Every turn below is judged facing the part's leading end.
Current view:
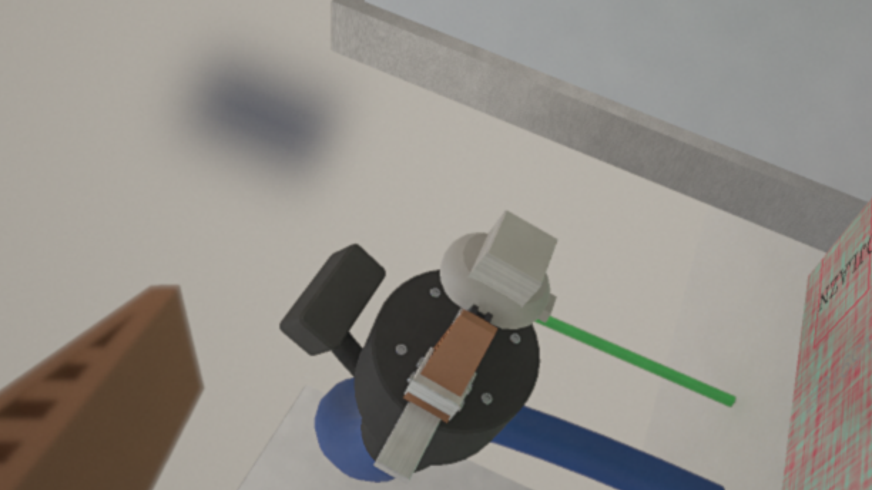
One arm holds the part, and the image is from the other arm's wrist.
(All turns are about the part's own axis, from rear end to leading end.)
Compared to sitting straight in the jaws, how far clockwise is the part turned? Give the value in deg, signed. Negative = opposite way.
-4
